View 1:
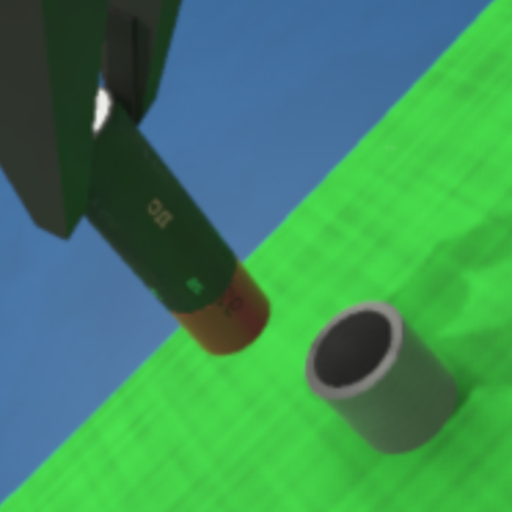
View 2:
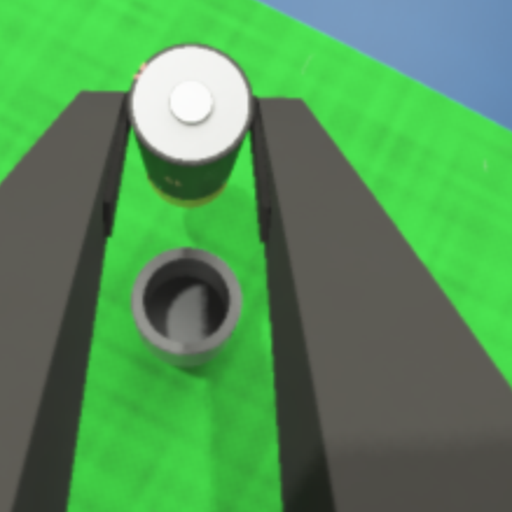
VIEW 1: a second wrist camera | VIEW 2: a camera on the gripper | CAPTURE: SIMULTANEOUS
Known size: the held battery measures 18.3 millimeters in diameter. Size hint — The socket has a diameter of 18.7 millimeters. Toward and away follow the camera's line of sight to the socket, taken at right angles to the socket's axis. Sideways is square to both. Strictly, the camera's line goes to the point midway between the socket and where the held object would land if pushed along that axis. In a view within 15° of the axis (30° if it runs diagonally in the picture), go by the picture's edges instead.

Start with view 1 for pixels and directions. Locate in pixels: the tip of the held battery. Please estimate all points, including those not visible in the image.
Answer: [233, 321]
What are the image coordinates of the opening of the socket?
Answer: [352, 348]
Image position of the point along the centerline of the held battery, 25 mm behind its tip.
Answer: [177, 253]
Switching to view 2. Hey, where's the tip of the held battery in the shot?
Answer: [188, 165]
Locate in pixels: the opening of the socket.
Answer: [186, 300]
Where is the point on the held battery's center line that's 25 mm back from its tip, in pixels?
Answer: [189, 147]
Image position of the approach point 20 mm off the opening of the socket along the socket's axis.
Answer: [187, 282]
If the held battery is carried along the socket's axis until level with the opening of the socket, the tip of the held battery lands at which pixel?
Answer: [188, 178]
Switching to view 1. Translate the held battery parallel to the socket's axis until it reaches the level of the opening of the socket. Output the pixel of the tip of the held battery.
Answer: [256, 342]
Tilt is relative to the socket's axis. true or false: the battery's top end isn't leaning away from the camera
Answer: true
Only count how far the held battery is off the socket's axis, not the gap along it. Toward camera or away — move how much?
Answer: 24.1 mm toward the camera.
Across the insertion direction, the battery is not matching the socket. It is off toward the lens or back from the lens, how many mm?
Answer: Back from the lens, 24.1 mm.
